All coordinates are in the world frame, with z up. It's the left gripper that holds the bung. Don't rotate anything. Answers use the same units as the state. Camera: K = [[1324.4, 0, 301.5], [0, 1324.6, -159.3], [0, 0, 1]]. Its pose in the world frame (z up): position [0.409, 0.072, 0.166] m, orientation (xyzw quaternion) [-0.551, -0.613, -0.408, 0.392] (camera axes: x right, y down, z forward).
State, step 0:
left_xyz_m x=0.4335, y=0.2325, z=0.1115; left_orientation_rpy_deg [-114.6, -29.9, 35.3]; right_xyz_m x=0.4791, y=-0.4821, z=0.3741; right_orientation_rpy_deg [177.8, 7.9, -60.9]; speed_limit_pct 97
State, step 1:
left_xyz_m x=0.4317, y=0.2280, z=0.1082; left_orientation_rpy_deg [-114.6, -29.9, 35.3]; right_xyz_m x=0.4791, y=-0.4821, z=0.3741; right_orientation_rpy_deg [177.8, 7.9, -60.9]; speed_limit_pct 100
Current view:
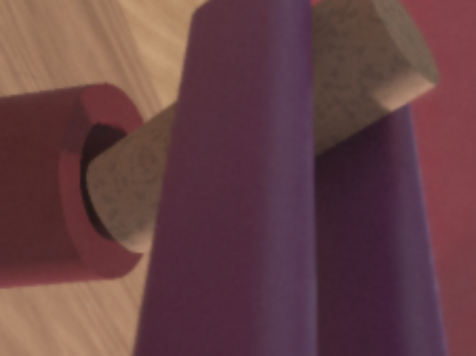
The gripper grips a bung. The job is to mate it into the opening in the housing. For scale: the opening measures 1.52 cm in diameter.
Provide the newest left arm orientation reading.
[-114.6, -29.9, 35.3]
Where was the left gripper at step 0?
x=0.4335, y=0.2325, z=0.1115
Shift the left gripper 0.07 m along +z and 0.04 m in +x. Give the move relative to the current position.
x=0.0400, y=0.0000, z=0.0700
